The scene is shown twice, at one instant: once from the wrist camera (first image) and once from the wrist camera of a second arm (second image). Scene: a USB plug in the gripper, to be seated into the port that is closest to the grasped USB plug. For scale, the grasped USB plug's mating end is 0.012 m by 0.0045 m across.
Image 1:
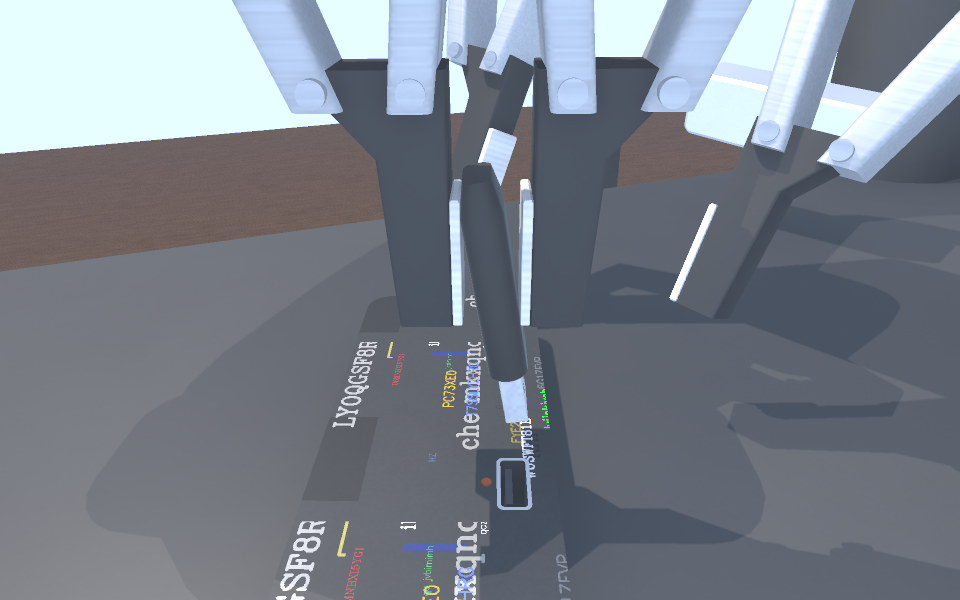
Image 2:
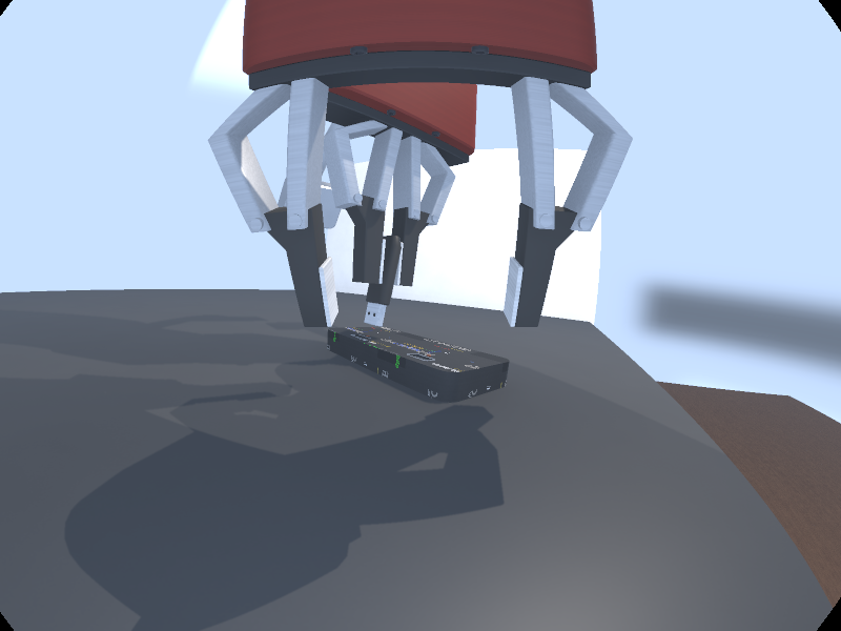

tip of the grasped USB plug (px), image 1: (516, 404)
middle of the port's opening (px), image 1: (513, 482)
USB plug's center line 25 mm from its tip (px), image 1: (498, 301)
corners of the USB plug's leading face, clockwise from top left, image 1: (505, 388), (525, 386), (528, 421), (506, 424)
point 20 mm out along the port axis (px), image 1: (515, 401)
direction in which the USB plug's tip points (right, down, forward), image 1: [0.16, 0.87, 0.47]
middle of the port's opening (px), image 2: (360, 336)
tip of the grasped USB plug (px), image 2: (372, 324)
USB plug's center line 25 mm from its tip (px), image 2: (381, 280)
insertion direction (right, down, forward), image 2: [-0.09, 0.99, 0.09]
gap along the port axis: 9.2 mm
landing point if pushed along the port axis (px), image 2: (371, 341)
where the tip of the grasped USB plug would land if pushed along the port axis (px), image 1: (515, 438)
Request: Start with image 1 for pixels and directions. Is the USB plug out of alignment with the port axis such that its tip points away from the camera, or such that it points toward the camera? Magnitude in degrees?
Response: away, 1°
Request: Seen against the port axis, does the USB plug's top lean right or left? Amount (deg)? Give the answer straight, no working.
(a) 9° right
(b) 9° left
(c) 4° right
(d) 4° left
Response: b
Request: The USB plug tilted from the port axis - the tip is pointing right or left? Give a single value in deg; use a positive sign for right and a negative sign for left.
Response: 9
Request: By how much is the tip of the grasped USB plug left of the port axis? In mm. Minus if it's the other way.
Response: -0.2
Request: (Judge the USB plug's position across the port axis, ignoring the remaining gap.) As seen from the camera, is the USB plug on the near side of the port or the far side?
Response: far
